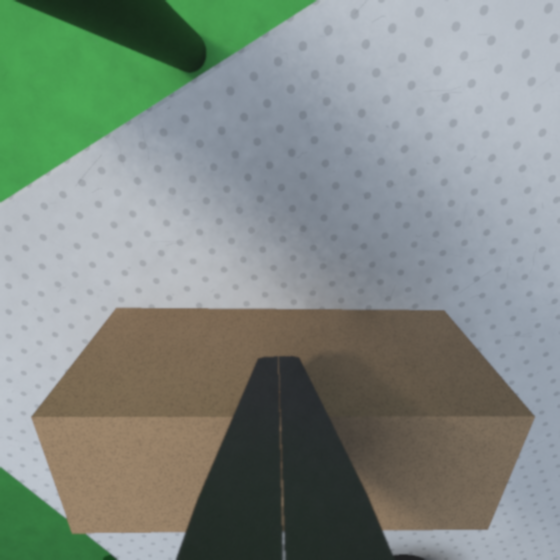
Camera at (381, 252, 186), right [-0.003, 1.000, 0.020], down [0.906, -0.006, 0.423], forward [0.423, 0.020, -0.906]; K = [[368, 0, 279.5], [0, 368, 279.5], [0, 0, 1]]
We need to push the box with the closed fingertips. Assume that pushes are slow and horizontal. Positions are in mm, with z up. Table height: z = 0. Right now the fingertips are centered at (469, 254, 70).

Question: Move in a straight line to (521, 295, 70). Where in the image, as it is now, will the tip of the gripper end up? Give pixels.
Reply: (369, 453)

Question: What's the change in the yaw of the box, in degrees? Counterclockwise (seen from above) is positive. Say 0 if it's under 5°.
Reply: -21

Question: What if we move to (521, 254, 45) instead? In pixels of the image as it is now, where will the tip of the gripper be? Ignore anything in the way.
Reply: (277, 412)

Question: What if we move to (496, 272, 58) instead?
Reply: (317, 391)

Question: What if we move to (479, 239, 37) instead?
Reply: (244, 334)
